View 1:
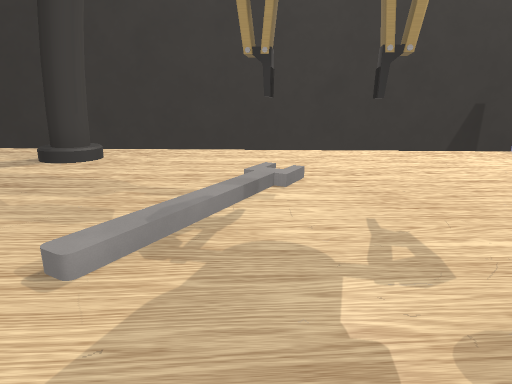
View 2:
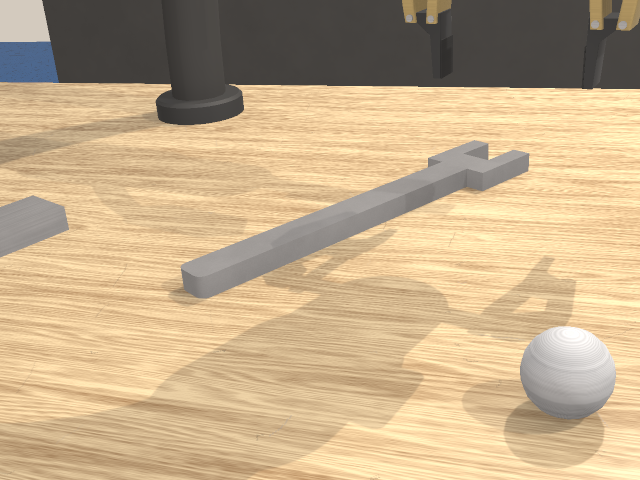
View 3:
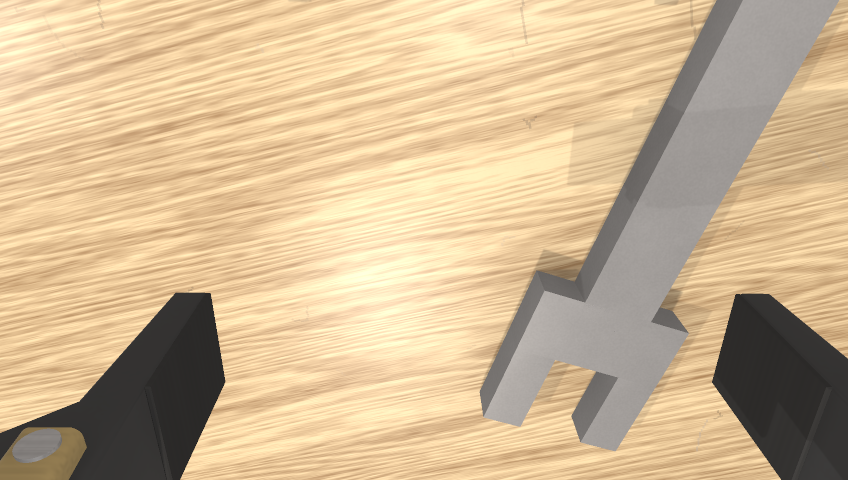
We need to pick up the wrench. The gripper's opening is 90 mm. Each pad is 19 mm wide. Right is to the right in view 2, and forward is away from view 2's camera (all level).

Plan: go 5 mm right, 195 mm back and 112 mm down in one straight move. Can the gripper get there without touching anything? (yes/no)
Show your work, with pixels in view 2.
Path of the gripper's tip: (513, 80) to (605, 412)
Height above the table: 93 mm to -18 mm
After 189 mm, a finger hits the table at (492, 332).
Answer: no
